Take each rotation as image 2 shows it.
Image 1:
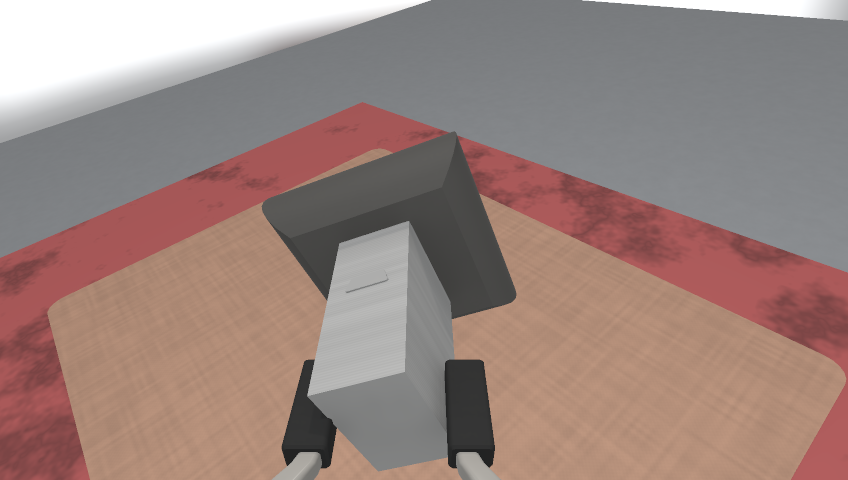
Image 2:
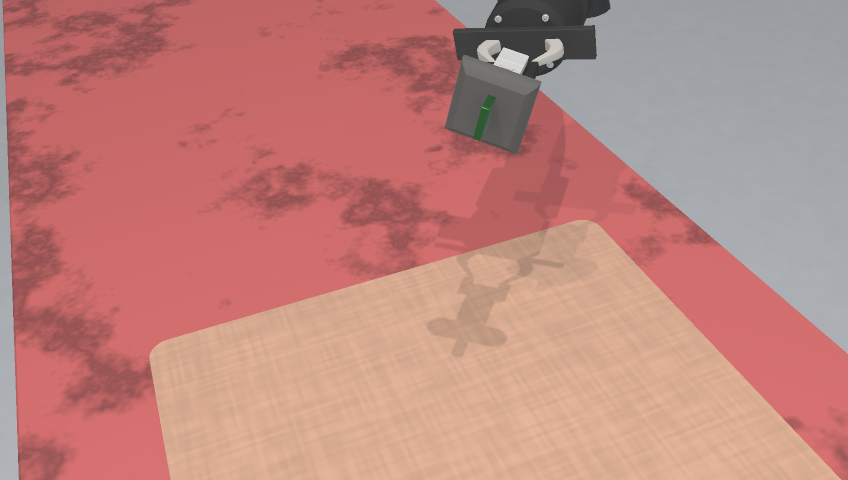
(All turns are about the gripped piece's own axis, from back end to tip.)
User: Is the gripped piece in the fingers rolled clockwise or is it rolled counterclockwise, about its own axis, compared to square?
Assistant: clockwise
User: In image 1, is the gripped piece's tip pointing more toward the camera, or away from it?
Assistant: away
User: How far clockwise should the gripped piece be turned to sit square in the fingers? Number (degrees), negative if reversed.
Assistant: -21
